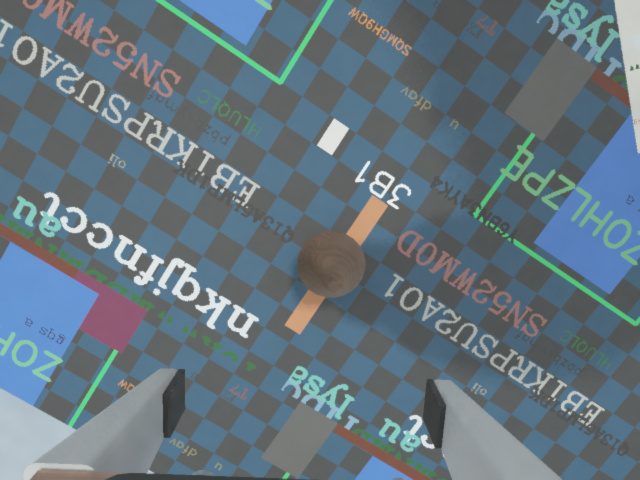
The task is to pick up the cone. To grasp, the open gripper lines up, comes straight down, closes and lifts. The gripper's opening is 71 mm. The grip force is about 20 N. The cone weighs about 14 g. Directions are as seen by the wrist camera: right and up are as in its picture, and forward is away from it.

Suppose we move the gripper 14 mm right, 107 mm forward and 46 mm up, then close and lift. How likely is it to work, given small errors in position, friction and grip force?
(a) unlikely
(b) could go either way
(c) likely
a

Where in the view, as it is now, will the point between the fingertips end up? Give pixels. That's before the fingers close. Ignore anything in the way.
(339, 238)

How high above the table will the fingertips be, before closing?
29 mm
